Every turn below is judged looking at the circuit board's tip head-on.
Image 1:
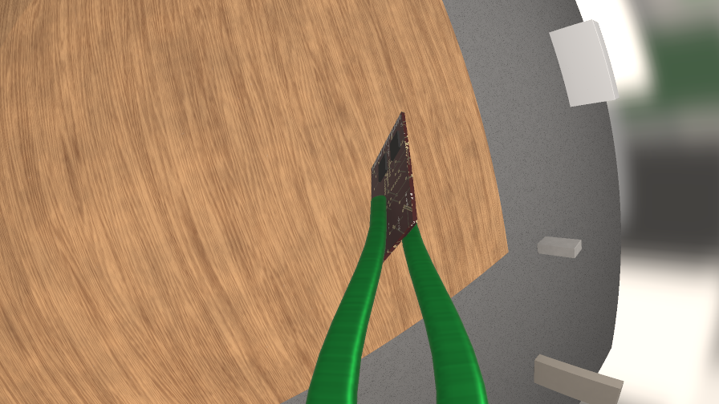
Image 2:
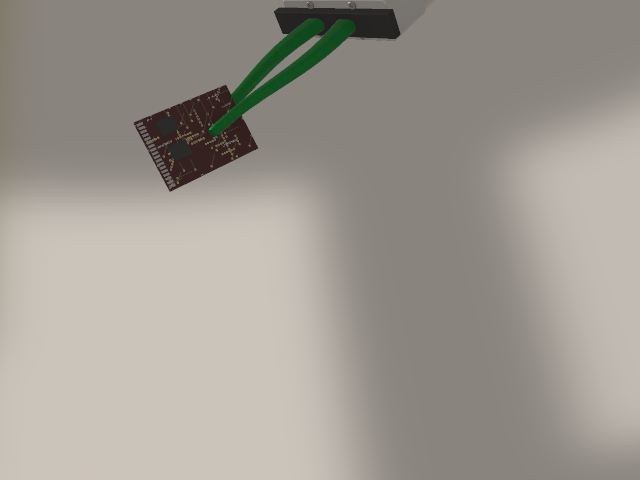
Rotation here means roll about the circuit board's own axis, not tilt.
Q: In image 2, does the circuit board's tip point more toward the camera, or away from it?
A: toward
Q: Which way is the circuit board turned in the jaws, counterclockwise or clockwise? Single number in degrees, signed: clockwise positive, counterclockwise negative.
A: -25
